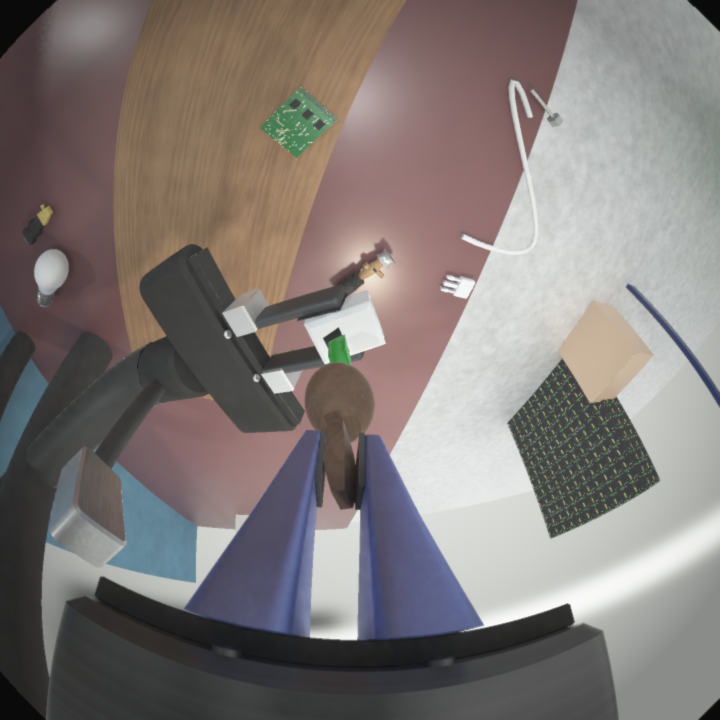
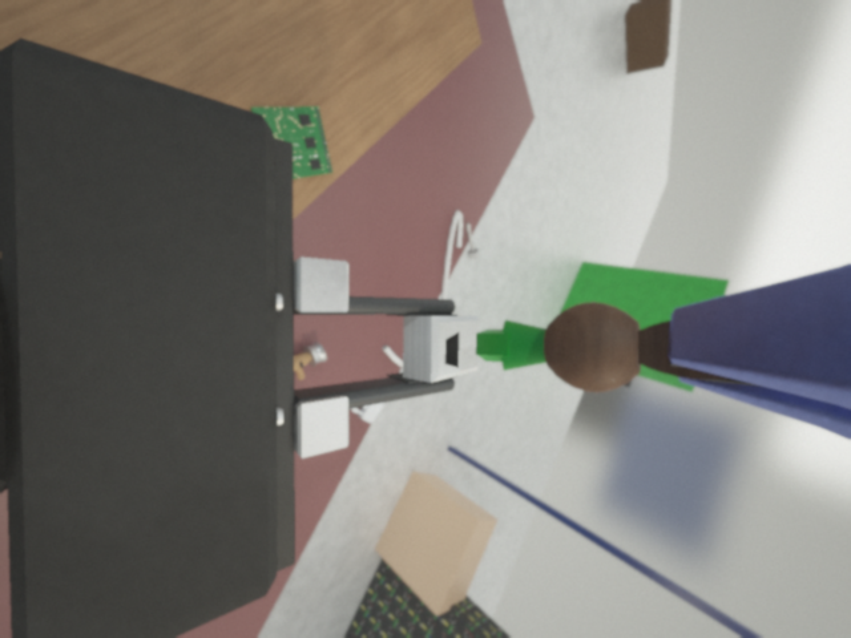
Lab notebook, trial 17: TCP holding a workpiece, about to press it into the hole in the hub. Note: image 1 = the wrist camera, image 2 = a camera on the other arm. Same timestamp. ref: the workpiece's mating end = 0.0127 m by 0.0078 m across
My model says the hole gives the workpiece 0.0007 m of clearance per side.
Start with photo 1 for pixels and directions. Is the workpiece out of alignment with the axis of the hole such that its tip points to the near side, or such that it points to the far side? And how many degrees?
Far side, 3°

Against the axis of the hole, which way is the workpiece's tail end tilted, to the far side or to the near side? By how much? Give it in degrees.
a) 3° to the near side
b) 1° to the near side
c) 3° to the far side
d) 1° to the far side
a

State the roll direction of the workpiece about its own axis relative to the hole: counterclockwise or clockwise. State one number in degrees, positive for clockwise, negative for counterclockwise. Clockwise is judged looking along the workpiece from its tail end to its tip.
9

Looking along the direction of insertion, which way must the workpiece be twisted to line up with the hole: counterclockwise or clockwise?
counterclockwise

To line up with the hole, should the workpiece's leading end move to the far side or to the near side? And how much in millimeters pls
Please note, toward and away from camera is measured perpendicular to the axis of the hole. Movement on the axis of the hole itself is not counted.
Far side, 4.1 mm

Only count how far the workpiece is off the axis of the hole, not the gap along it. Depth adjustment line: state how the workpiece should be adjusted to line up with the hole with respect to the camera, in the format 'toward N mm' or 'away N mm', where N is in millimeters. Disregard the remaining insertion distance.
away 4.1 mm

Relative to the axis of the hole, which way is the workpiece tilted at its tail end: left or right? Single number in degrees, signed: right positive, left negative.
0

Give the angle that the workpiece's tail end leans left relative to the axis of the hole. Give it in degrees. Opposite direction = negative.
0
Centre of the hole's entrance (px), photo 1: (335, 342)
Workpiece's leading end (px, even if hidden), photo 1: (339, 347)
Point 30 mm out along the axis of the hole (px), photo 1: (334, 381)
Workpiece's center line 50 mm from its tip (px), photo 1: (340, 425)
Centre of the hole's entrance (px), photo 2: (452, 350)
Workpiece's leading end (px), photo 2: (480, 344)
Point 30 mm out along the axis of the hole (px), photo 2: (524, 358)
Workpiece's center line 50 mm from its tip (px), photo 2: (633, 347)
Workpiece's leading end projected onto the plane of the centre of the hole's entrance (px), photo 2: (457, 342)
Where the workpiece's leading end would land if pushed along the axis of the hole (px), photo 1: (339, 335)
